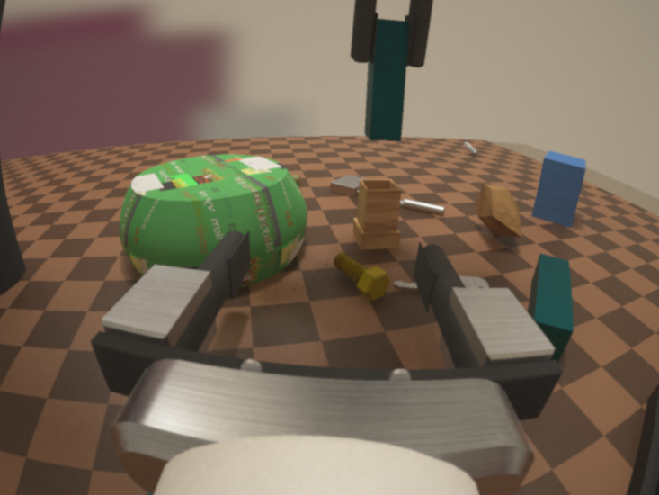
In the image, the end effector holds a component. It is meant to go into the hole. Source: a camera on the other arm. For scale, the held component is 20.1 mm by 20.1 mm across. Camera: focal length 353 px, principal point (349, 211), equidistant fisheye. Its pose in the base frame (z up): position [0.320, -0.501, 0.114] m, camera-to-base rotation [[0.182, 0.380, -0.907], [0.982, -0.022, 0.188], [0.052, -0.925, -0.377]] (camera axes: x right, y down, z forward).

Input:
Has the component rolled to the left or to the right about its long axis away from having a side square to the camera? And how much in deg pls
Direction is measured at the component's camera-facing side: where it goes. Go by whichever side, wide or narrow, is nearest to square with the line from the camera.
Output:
Right, 13 deg
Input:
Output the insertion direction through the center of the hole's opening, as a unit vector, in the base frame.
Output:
[0.00, 0.00, -1.00]
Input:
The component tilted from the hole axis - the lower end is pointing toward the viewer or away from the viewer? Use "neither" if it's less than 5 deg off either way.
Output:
neither
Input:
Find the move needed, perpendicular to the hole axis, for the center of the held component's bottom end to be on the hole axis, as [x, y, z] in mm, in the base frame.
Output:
[-0.5, 1.1, 0.0]
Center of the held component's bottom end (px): (382, 137)
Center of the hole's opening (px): (379, 184)
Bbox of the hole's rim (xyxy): [361, 180, 399, 189]
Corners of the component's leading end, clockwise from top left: (364, 134), (393, 135), (401, 141), (369, 140)
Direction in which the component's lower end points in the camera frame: [-0.04, 0.91, 0.40]
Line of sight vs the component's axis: 79 deg
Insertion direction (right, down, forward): [-0.05, 0.92, 0.38]
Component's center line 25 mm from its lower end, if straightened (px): (384, 99)
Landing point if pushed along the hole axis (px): (378, 184)
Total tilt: 2 deg
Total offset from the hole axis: 1.2 mm
